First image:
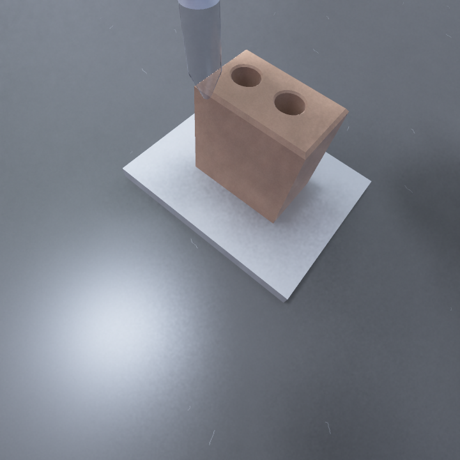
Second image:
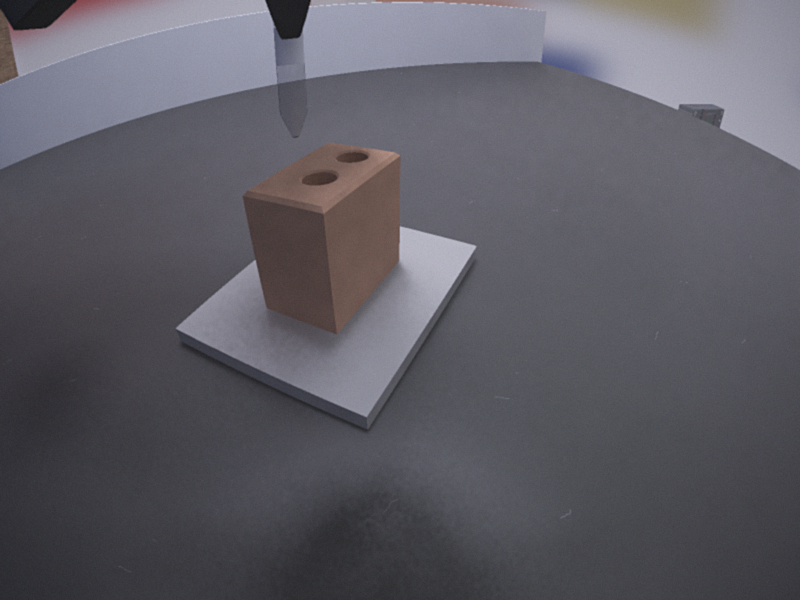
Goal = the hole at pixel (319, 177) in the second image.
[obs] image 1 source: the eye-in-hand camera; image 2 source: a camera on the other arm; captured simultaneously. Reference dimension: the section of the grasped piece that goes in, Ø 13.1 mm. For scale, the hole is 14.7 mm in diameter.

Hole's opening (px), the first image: (290, 102)
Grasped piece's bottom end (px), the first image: (207, 96)
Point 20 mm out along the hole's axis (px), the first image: (304, 60)
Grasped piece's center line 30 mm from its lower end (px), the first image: (200, 17)
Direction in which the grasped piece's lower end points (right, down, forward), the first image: [0.00, 0.45, 0.90]
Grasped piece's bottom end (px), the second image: (295, 136)
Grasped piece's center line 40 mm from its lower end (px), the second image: (289, 54)
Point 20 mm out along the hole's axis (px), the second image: (315, 130)
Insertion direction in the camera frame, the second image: [-0.01, 0.76, 0.65]
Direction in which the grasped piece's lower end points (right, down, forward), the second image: [0.00, 0.82, 0.57]
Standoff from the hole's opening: 6.1 mm
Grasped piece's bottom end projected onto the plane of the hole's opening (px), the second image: (297, 148)
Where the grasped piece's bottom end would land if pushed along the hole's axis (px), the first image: (206, 108)
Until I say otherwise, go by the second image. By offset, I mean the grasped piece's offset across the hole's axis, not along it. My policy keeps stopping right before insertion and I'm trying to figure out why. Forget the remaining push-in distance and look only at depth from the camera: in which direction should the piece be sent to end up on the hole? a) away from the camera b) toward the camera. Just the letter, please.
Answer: b
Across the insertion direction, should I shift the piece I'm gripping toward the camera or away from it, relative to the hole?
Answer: I should shift it toward the camera.
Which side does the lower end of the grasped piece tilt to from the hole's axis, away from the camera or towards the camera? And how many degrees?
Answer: Towards, 5.5°
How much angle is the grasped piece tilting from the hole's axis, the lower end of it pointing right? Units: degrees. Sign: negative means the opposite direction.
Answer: -0.5
